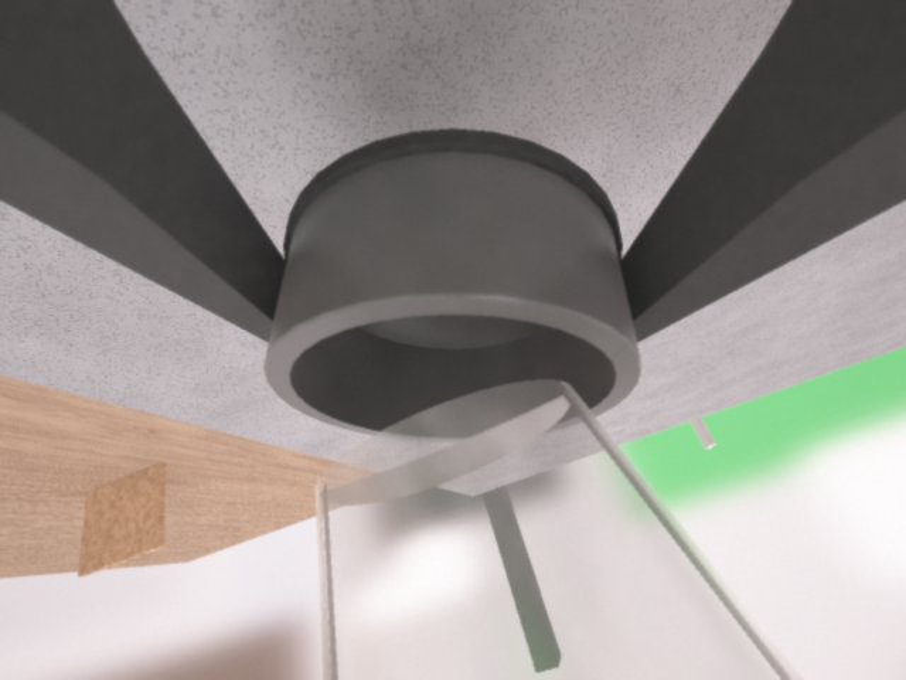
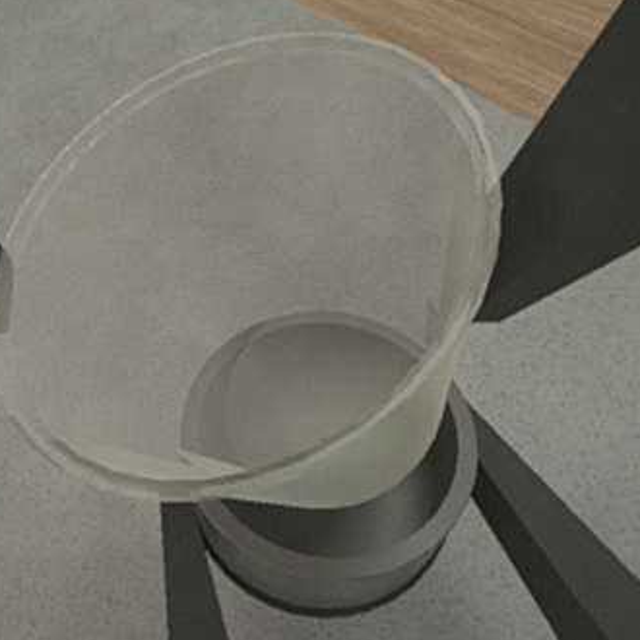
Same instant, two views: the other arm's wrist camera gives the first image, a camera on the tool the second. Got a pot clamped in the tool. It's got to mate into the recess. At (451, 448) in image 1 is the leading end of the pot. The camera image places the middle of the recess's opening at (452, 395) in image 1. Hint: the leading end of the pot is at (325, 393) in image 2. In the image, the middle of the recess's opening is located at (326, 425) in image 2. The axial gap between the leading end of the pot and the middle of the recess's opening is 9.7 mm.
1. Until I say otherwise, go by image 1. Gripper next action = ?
Tilt the pot's tail end 21 degrees left, pivoting on its leading end. Then slide it straight in.
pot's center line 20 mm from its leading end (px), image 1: (492, 555)
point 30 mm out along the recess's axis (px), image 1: (452, 565)
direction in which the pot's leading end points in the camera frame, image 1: [-0.36, -0.82, 0.45]
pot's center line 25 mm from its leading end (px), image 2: (293, 346)
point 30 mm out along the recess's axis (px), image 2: (339, 356)
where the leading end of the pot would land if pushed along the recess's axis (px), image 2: (322, 413)
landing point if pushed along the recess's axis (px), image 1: (451, 401)
